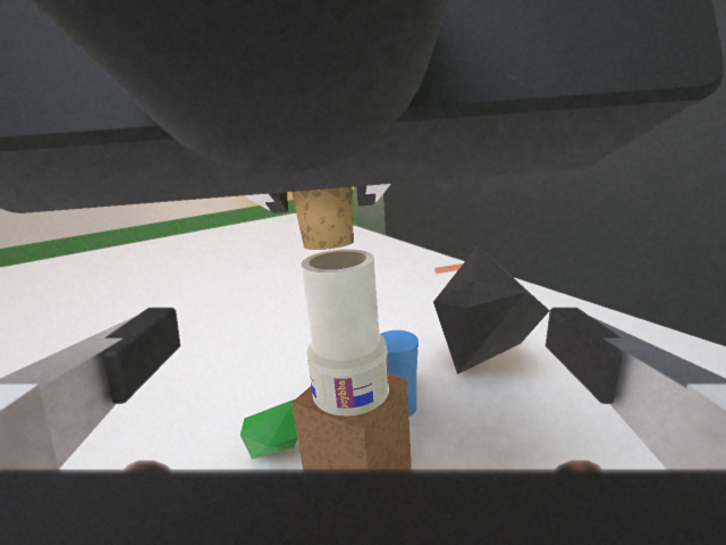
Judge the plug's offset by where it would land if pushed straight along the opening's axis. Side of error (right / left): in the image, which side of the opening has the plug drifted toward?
Left
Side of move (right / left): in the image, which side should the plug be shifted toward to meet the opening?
Right
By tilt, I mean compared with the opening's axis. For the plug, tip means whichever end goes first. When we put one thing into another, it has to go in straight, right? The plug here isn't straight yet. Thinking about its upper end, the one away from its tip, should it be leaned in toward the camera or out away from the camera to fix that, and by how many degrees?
In toward the camera, 5 degrees.
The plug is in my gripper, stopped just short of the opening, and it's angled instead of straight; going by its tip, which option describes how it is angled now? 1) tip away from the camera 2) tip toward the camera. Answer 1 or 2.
2
